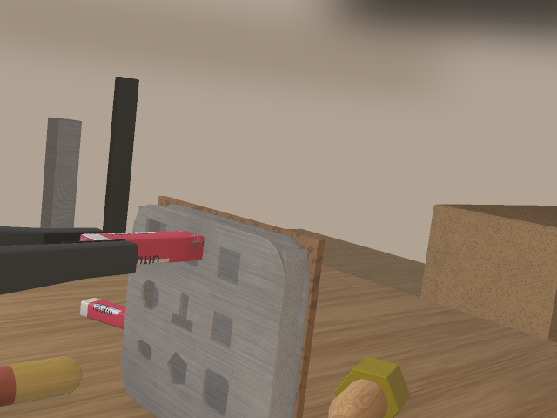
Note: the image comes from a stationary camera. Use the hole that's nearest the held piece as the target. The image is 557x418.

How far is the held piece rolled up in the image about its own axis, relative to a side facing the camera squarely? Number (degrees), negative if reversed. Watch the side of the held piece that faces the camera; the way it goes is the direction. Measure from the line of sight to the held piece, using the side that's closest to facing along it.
-14
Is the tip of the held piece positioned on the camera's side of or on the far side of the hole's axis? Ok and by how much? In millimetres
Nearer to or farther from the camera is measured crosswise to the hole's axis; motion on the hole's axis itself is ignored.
4.2 mm to the camera's side
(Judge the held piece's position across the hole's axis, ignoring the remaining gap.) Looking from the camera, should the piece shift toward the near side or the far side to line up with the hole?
Far side
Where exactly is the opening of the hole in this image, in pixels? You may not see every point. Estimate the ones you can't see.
[189, 251]
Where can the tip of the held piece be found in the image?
[193, 245]
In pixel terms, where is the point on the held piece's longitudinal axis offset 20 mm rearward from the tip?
[159, 247]
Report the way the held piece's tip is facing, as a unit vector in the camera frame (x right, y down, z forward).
[0.72, 0.00, 0.70]
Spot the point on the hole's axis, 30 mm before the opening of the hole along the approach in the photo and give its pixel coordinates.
[137, 254]
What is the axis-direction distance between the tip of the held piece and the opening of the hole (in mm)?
0.1
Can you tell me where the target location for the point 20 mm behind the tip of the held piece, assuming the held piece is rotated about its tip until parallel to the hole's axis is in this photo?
[159, 247]
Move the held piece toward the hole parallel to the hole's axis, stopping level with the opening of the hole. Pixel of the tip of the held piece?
[194, 245]
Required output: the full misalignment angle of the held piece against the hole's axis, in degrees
0
